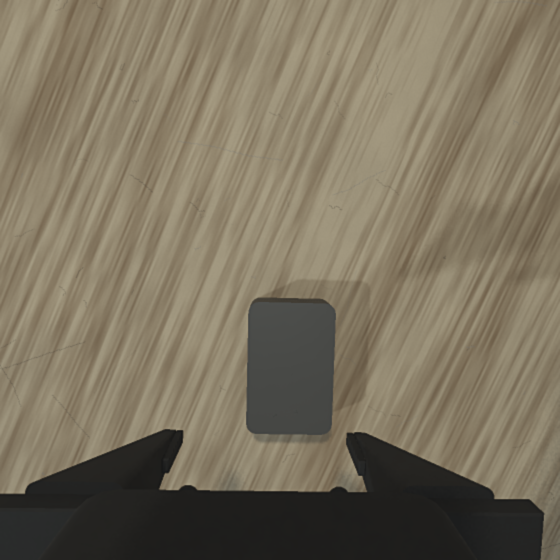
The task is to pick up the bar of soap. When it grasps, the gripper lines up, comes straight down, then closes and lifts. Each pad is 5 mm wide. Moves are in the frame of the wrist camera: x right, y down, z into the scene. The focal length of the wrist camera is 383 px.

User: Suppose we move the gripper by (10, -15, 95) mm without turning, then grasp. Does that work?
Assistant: Yes.

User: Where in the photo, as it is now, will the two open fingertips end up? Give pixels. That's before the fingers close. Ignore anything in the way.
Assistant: (237, 349) and (335, 351)
